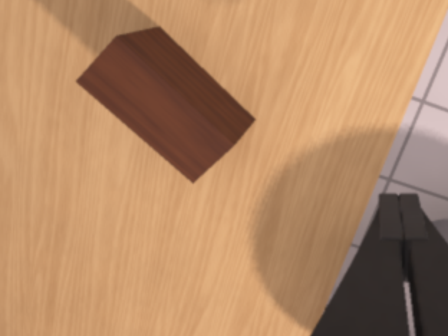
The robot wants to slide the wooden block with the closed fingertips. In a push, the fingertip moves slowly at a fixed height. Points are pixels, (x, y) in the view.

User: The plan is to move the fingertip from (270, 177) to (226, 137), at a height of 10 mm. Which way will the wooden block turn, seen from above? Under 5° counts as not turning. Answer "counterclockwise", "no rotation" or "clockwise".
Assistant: no rotation
